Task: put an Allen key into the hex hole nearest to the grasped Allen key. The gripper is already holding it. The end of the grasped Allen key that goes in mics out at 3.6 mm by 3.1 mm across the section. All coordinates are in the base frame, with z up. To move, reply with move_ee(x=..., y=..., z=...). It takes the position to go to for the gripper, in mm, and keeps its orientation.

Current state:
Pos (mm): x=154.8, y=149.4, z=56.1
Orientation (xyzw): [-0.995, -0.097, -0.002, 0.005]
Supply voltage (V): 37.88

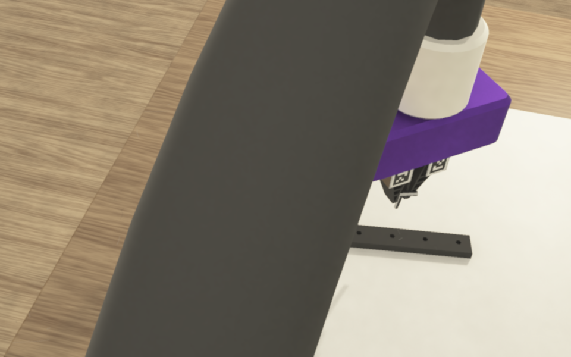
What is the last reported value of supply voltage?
37.88 V
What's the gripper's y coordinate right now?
149.4 mm
